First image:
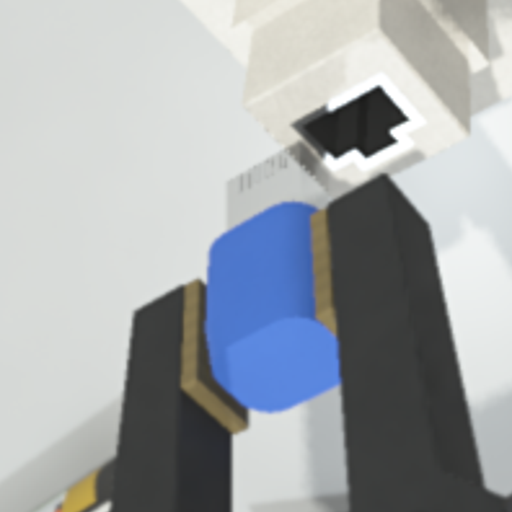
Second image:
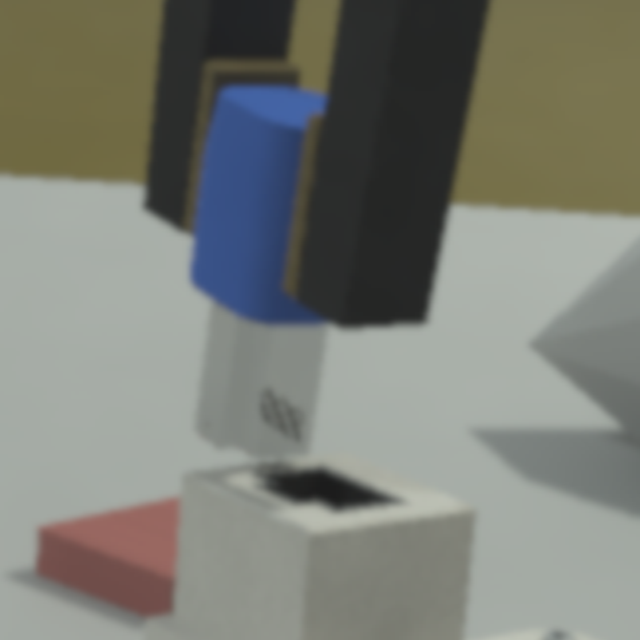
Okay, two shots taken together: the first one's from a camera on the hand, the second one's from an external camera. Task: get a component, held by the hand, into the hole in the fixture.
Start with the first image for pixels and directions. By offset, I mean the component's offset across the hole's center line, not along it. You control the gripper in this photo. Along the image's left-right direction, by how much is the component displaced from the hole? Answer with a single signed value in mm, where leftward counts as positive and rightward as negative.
+9.8 mm

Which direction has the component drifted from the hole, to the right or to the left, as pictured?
It has drifted to the left.

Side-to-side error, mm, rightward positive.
-9.8 mm

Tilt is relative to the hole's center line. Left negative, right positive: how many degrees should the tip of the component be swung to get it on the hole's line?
5°

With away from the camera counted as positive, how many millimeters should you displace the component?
-8.8 mm

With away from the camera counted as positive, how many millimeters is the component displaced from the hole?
8.8 mm

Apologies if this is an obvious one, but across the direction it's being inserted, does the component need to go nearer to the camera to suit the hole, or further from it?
nearer

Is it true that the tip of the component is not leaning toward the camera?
Yes

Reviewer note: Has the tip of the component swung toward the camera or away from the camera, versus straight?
The tip has swung 4° away from the camera.
